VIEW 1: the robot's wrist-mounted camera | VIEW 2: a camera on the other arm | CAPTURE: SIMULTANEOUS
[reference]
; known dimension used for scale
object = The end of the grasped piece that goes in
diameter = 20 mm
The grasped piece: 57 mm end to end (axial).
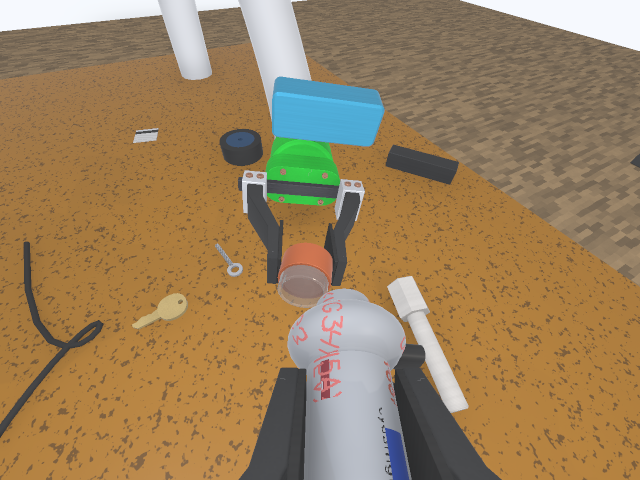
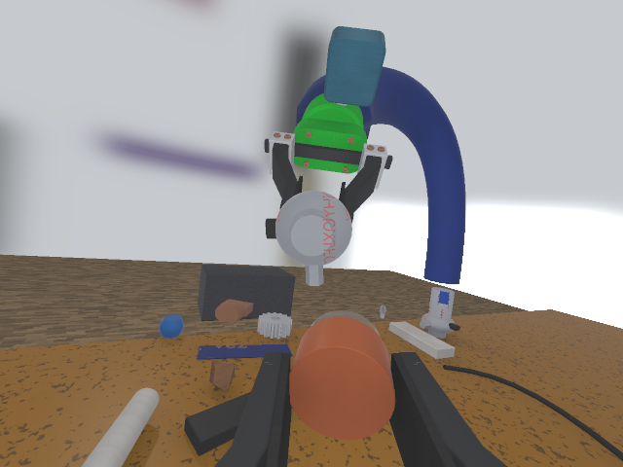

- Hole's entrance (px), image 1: [302, 293]
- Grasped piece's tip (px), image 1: [342, 304]
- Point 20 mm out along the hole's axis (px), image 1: [296, 326]
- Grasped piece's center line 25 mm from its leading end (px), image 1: [348, 372]
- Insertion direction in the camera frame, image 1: [0.10, -0.65, 0.75]
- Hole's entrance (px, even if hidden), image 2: [343, 344]
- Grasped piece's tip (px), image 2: [311, 236]
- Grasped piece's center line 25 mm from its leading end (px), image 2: [314, 225]
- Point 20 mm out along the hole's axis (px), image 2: [345, 316]
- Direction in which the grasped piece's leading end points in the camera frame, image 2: [-0.07, 0.22, -0.97]
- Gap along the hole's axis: 28.4 mm
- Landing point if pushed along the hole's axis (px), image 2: [298, 252]
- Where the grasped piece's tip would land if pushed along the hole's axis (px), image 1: [345, 253]
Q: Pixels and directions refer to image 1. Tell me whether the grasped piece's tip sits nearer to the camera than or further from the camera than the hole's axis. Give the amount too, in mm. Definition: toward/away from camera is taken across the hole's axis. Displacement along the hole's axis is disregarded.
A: Nearer, 32.4 mm
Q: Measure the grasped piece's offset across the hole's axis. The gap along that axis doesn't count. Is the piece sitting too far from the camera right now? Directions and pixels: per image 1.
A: No
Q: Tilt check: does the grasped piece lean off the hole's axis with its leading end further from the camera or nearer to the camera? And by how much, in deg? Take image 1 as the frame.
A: Further, 1°
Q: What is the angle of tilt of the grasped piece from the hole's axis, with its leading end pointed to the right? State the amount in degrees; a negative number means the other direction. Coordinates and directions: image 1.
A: -6
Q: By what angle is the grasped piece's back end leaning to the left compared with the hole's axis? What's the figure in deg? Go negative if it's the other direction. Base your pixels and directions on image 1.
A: -6
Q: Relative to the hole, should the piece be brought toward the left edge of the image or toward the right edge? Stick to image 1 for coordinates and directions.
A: It should be brought toward the left edge.
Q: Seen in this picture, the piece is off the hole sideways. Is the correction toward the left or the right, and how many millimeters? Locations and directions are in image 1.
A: Toward the left, 18.4 mm
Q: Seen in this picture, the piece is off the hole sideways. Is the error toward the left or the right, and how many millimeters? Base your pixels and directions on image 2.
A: Toward the left, 24.3 mm
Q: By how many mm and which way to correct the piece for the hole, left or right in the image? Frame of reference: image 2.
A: 24.3 mm right
